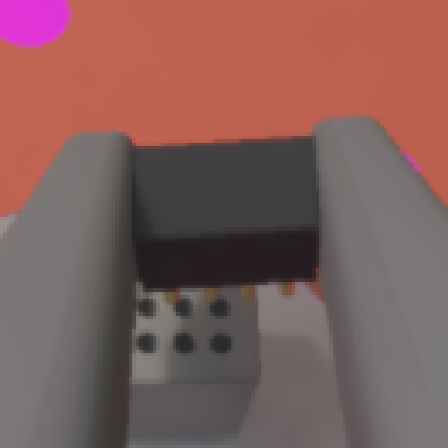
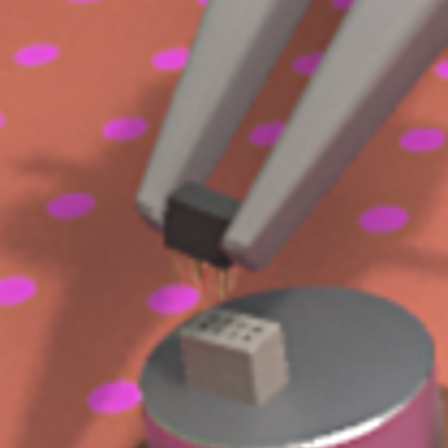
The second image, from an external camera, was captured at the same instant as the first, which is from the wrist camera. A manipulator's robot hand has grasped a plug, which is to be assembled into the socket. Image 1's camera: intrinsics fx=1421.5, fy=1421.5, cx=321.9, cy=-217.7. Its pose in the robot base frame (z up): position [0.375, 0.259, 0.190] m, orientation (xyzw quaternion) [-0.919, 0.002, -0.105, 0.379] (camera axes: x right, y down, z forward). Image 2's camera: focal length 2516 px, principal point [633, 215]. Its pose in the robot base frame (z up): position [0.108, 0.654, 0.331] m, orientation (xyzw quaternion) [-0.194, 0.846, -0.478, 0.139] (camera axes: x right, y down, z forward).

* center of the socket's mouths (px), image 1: [166, 324]
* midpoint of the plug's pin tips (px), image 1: [229, 274]
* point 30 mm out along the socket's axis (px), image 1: [209, 163]
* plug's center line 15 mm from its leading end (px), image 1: [226, 209]
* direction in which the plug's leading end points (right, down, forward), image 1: [-0.03, 0.63, 0.77]
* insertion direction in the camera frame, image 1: [-0.19, 0.70, 0.69]
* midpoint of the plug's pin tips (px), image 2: [203, 284]
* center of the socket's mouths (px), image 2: [229, 327]
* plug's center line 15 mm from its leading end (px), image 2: [207, 220]
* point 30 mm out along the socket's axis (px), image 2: [209, 200]
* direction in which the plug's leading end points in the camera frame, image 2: [-0.14, 0.86, 0.50]
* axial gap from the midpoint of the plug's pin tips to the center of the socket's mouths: 9.6 mm
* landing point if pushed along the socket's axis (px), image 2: [209, 323]
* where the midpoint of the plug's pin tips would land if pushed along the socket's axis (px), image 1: [214, 320]
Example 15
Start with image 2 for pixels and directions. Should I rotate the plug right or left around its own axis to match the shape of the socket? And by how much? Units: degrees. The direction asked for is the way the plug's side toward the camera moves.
left, 1 degree
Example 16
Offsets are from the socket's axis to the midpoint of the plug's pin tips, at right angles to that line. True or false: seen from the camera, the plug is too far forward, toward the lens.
False
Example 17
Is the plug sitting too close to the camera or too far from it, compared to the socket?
Too far
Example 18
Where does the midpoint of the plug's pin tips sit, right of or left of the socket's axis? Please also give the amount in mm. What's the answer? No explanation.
left, 3.8 mm
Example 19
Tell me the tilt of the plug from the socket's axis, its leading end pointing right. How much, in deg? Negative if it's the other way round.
-11
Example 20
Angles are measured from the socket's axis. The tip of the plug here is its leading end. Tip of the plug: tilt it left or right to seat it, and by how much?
Right by 11°
